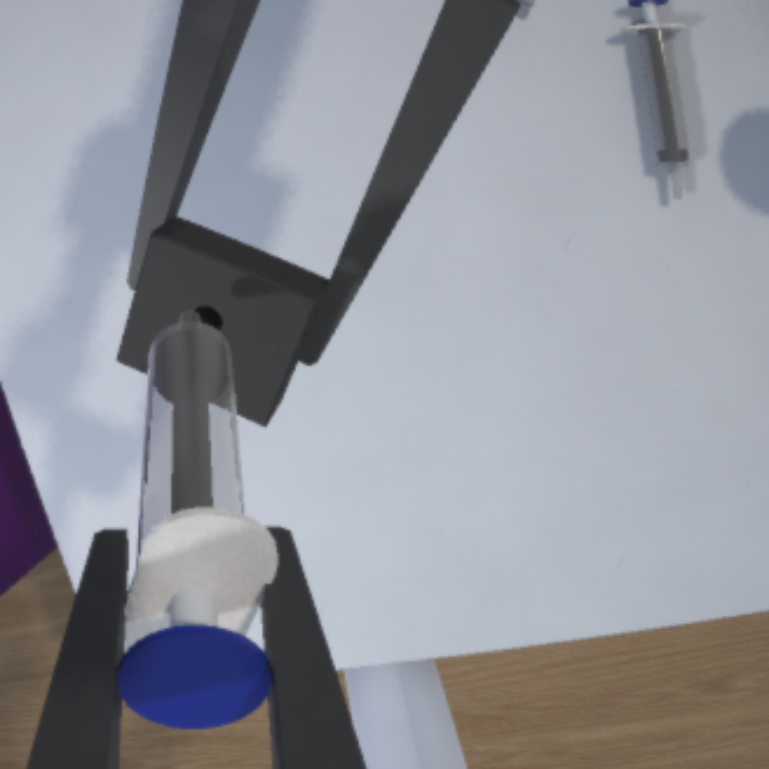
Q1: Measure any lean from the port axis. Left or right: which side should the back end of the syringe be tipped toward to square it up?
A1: Left

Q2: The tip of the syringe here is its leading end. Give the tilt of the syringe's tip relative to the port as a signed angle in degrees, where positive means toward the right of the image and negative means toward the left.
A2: -20°

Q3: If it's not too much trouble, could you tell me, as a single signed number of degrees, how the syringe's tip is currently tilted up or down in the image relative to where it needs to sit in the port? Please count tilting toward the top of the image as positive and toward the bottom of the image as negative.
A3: +6°

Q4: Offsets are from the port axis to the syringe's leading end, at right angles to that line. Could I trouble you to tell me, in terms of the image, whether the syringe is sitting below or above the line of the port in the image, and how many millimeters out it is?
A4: Above, 4 mm
